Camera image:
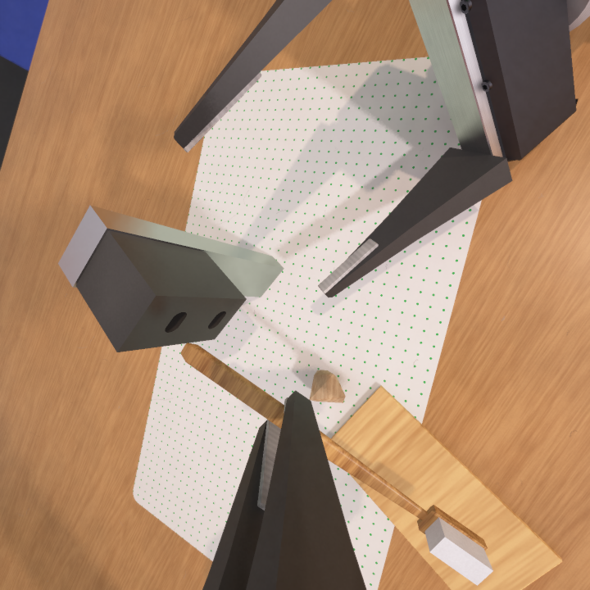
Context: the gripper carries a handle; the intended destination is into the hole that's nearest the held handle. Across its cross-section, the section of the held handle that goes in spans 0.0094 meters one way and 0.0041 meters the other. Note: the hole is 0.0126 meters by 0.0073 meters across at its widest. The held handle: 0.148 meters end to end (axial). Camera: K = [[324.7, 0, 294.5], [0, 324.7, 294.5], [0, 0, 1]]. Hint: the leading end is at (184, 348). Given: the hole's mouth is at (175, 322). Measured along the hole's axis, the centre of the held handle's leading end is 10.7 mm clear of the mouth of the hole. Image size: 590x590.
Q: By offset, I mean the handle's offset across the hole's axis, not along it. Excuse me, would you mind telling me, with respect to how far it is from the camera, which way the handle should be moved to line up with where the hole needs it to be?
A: Nearer the camera

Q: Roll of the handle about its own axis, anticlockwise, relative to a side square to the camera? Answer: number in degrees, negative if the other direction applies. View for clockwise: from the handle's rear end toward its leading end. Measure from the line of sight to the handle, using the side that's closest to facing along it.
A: +31.8

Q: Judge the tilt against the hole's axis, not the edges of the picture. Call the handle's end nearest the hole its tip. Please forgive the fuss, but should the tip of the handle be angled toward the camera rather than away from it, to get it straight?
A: No

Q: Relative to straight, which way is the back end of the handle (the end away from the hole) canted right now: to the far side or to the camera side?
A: Far side
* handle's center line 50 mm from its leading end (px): (280, 415)
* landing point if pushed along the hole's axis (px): (171, 330)
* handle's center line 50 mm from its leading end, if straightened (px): (254, 445)
